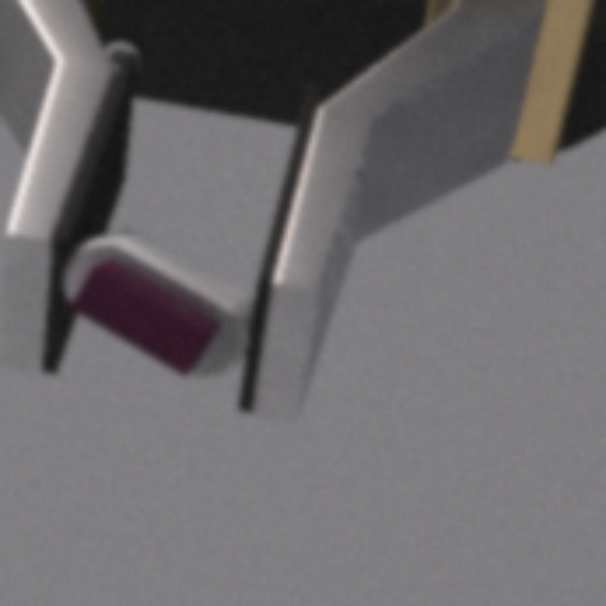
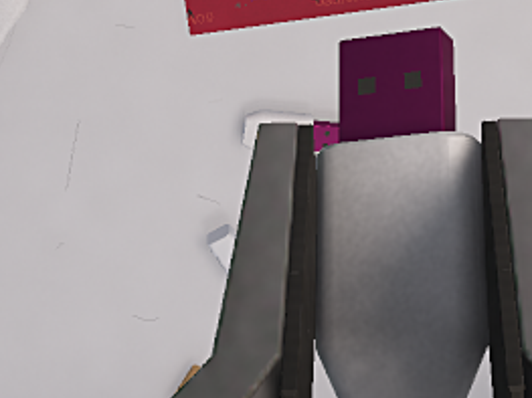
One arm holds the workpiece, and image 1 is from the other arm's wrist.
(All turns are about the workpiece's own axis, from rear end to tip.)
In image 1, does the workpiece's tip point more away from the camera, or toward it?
Toward
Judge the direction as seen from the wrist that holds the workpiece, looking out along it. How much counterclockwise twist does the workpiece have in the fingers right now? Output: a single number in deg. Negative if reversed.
20.0
